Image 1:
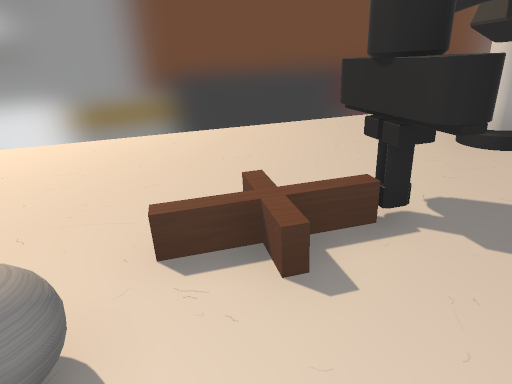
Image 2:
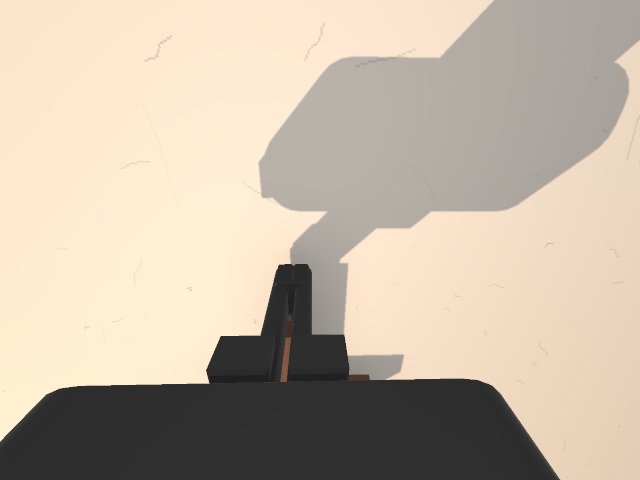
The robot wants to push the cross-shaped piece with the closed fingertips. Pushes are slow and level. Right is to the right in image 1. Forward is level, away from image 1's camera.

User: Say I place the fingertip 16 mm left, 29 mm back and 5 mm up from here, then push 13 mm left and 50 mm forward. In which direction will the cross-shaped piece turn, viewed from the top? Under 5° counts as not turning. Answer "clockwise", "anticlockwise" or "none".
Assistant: anticlockwise
